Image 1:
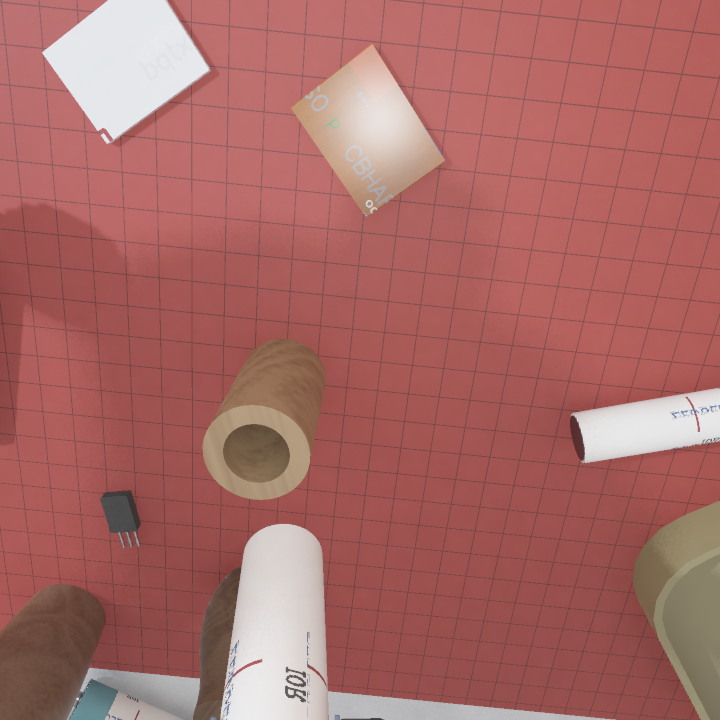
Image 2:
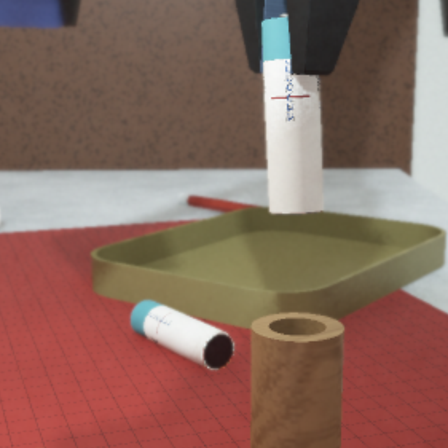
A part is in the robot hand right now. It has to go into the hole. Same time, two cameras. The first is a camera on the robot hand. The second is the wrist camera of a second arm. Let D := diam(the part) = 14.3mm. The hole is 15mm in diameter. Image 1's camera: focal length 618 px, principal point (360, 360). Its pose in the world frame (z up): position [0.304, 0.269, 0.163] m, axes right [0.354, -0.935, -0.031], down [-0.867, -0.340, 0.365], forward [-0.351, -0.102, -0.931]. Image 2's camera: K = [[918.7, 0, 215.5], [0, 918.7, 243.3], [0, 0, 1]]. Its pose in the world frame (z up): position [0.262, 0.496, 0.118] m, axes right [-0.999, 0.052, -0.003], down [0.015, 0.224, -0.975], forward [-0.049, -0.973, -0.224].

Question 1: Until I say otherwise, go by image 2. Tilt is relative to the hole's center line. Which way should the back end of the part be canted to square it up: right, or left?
It should be canted right.
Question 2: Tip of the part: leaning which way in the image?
Right
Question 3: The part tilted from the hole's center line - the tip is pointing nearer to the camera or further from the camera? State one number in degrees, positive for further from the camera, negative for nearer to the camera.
-6
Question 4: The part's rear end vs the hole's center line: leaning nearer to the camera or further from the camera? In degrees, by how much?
further, 6°
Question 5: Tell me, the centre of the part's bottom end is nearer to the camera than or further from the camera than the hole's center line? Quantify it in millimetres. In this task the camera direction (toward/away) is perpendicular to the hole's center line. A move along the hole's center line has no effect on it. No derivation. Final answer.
further, 11.0 mm
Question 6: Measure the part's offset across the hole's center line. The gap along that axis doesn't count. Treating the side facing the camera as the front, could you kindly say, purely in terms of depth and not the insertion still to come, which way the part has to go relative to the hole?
Toward the front
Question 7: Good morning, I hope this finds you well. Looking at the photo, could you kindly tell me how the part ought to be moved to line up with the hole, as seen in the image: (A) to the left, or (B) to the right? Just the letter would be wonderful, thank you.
B
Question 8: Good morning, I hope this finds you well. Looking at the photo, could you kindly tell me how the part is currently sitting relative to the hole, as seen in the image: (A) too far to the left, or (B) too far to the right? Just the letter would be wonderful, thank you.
A
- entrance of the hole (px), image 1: (256, 453)
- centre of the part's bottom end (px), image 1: (283, 555)
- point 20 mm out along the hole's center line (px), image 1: (237, 506)
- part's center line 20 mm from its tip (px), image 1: (278, 641)
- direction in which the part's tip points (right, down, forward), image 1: [-0.08, -0.36, 0.93]
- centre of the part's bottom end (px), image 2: (296, 212)
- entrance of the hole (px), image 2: (297, 326)
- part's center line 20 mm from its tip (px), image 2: (293, 136)
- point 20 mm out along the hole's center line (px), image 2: (298, 251)
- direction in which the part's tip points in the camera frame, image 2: [0.05, 0.99, 0.12]
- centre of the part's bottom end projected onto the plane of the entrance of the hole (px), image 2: (295, 313)
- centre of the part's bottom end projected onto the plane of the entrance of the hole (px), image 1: (301, 472)
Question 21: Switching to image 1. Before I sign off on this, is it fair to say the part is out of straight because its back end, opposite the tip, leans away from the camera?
No
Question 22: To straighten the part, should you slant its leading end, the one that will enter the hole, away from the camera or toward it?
toward
